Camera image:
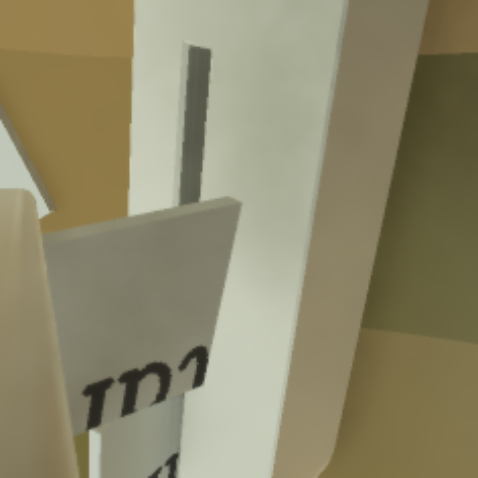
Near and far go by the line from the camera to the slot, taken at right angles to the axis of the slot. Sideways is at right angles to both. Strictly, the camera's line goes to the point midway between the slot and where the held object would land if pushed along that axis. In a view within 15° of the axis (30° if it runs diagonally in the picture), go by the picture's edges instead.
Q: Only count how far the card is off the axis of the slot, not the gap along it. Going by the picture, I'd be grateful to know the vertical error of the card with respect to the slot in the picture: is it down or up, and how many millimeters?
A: Down, 17.4 mm
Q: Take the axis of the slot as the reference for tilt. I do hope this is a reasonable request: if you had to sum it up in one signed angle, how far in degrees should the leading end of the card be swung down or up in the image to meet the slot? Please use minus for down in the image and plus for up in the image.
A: +14°
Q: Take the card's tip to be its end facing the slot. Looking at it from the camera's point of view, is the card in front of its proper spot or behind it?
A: front
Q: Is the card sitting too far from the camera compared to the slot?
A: No
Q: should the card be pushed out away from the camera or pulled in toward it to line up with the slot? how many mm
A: pushed out away from the camera, 1.9 mm
